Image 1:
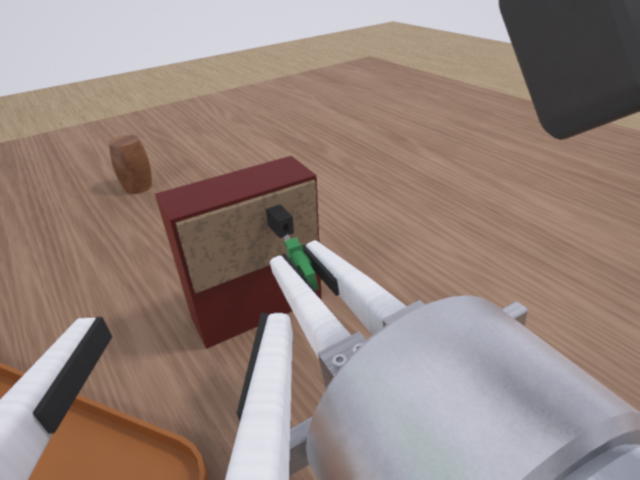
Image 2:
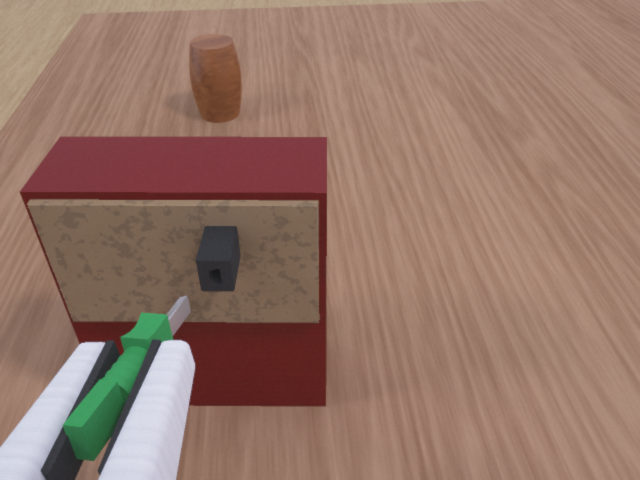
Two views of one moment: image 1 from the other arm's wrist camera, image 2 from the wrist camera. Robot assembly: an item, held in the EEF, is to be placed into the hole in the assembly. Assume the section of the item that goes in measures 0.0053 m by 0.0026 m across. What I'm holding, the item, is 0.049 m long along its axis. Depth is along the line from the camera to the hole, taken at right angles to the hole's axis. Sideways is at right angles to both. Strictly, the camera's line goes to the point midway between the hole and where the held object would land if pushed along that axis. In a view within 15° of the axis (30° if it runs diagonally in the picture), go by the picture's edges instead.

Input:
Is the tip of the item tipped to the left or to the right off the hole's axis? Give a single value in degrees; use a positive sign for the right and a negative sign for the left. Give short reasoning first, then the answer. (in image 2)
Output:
Tip at (184, 303)
30 mm back along its center line: (128, 378)
If it were straight, that would be at (159, 397)
The difference has a component of 35.0 px to the left
At about 4.57 px/mm, that's 35.0 / 4.57 = 7.7 mm
Its rear end leans asin(7.7 / 30) = 15° that way, so its tip points to the right
So: 15
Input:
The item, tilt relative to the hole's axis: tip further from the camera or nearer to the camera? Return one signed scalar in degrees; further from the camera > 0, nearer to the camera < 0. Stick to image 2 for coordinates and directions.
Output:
6
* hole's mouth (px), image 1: (286, 227)
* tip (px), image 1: (286, 239)
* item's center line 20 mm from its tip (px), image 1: (296, 254)
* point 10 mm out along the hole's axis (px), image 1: (294, 236)
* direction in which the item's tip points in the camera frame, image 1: [-0.30, -0.40, 0.87]
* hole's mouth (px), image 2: (215, 276)
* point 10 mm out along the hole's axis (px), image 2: (209, 301)
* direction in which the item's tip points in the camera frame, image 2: [0.22, -0.46, 0.86]
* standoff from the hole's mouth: 12.9 mm
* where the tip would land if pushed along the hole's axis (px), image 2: (193, 271)
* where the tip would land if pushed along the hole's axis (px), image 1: (276, 227)
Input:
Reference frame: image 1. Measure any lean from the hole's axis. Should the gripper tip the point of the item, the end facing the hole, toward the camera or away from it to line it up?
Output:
Toward the camera
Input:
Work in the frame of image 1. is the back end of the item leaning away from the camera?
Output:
no
